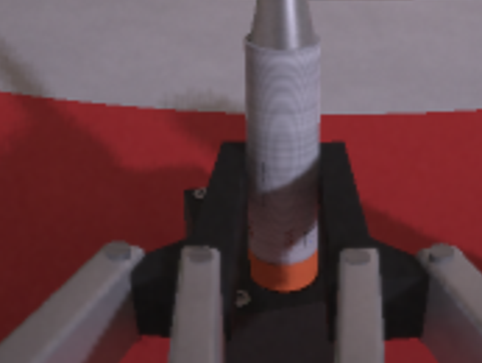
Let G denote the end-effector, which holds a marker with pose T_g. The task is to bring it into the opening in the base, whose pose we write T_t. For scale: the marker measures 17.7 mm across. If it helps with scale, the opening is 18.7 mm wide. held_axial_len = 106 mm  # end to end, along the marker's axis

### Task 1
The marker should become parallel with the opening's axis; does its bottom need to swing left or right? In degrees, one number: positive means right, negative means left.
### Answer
-2
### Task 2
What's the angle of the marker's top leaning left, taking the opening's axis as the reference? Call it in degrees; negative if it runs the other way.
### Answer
2
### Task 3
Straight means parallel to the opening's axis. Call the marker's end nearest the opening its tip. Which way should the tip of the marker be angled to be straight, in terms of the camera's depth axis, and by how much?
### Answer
Away from the camera, 3°
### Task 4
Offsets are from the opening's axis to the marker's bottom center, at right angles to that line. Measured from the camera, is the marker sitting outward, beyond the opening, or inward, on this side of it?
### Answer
Inward
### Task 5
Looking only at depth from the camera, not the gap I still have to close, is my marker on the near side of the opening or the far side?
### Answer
It's on the near side.
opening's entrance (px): (285, 270)
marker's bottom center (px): (283, 273)
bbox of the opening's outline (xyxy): [251, 250, 319, 291]
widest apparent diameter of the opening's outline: 67 px
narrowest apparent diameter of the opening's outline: 41 px
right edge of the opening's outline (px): (319, 271)
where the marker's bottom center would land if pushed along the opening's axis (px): (283, 281)
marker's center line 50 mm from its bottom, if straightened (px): (289, 119)
